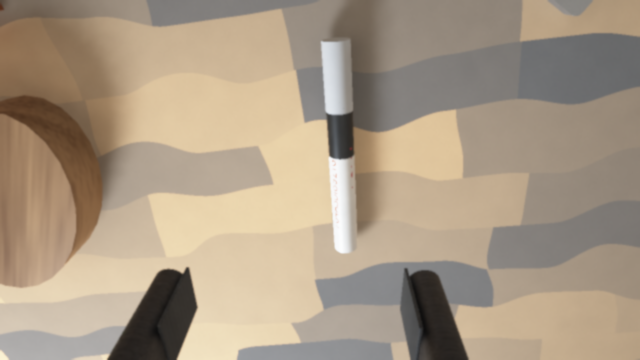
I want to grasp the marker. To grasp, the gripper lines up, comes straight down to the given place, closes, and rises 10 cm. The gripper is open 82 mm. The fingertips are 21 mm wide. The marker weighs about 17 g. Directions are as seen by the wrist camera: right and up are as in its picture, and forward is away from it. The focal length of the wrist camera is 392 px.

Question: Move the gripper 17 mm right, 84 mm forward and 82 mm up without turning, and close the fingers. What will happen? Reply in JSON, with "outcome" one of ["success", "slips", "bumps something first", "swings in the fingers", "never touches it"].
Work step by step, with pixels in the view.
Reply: Open fingertips: (266, 115) and (401, 114)
Their height above the table: 5 mm
Way in: clear.
The fingers overlap it by 11 mm from their tips.
Width at the pads: 17 mm
Once gripped, the pads press on it head-on.
Weight: about 17 g
Center of mass: (341, 155), 27 mm horizontally from the middle of where it's gripped
The pads can hold that.
Answer: {"outcome": "success"}

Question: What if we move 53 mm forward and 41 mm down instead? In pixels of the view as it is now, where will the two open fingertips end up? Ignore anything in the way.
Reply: (226, 337) and (381, 339)

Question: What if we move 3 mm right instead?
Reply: (201, 287) and (409, 288)

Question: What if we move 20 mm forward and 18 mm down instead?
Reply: (208, 315) and (392, 317)

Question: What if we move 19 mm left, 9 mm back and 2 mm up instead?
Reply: (134, 288) and (355, 289)

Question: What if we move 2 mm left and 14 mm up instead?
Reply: (187, 253) and (395, 253)

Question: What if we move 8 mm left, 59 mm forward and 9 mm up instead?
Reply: (214, 241) and (364, 242)

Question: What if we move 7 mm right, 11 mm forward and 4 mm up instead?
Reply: (219, 270) and (413, 271)
